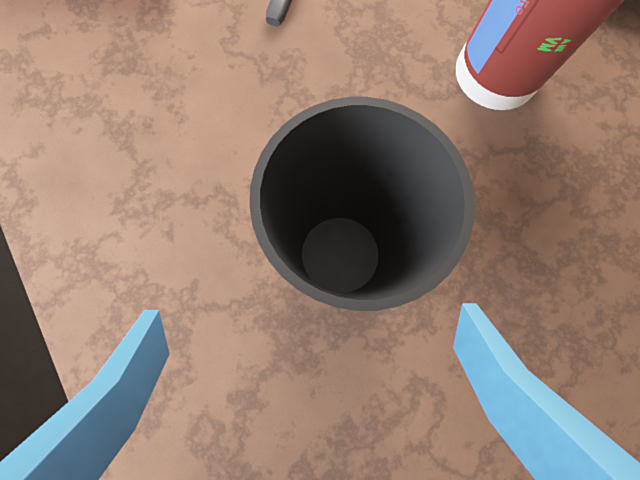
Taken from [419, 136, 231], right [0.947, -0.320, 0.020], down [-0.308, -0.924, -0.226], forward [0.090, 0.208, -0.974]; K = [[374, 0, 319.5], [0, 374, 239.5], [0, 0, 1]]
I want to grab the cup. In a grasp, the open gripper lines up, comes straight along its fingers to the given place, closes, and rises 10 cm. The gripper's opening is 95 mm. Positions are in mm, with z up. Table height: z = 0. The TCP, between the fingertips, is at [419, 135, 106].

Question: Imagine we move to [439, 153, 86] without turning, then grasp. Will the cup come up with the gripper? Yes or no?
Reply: Yes
